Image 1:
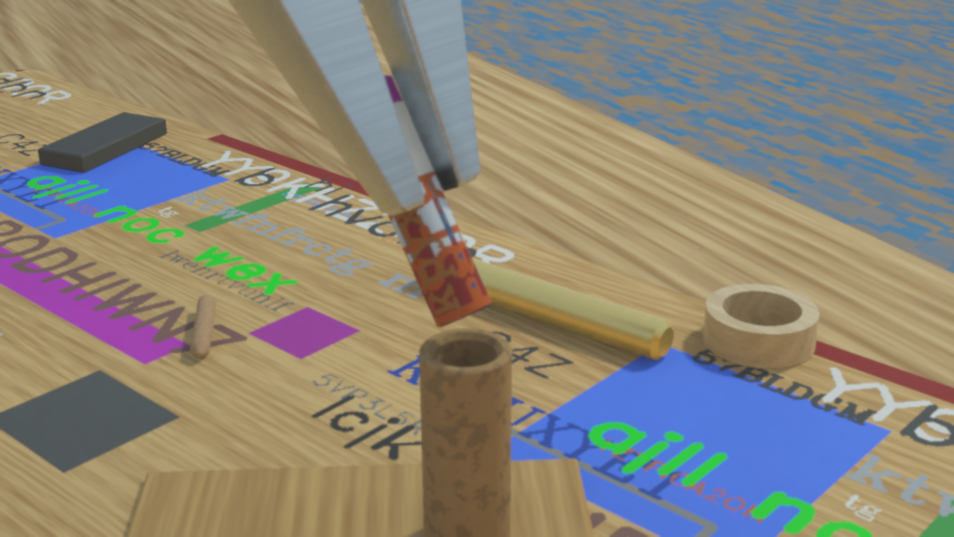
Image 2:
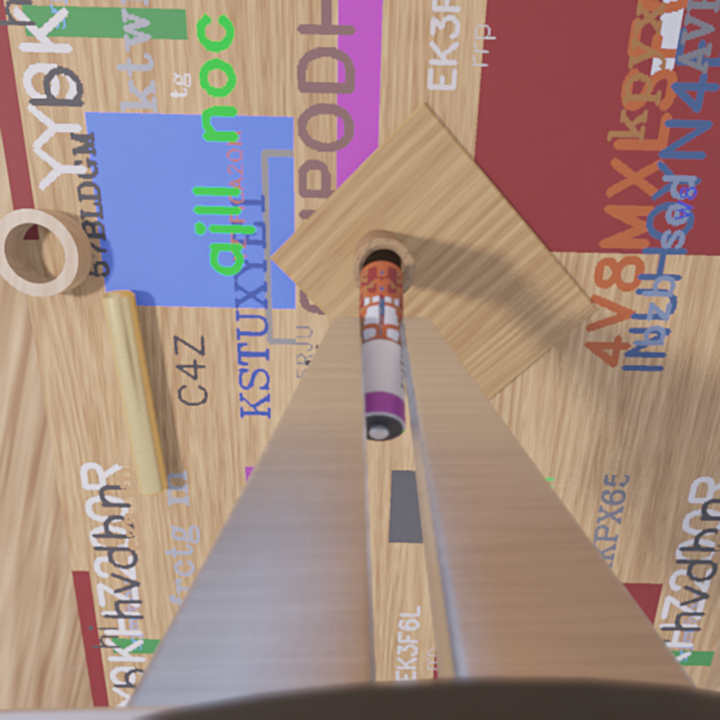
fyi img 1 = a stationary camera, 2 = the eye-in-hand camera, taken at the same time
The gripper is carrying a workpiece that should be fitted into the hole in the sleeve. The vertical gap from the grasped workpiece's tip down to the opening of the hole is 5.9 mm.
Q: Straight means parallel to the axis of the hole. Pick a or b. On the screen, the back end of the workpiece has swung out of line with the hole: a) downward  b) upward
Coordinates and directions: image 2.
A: a
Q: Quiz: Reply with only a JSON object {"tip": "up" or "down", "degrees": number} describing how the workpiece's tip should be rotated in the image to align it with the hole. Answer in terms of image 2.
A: {"tip": "down", "degrees": 33.8}
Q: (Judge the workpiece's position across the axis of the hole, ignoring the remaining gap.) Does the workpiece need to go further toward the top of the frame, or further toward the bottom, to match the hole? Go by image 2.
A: Further toward the top
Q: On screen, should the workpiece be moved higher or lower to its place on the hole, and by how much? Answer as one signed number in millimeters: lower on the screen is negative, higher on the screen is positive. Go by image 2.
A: +0.7 mm
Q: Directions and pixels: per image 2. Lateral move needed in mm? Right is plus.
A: 0.8 mm
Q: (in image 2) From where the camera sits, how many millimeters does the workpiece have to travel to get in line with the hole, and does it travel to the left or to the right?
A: 0.8 mm, to the right
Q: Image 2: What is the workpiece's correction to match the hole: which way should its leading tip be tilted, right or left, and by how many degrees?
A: Left, 2.0 degrees
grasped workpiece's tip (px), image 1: (465, 316)
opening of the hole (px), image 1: (465, 349)
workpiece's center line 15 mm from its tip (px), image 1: (430, 237)
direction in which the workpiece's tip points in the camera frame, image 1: [0.40, 0.92, 0.00]
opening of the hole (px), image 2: (383, 270)
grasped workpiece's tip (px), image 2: (381, 276)
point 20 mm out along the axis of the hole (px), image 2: (387, 282)
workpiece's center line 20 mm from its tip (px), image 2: (380, 337)
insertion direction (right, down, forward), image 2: [0.00, -0.29, 0.96]
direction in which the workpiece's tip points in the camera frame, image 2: [0.04, -0.77, 0.63]
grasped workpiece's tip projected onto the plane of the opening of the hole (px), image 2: (380, 273)
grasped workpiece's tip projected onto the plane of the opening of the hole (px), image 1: (465, 346)
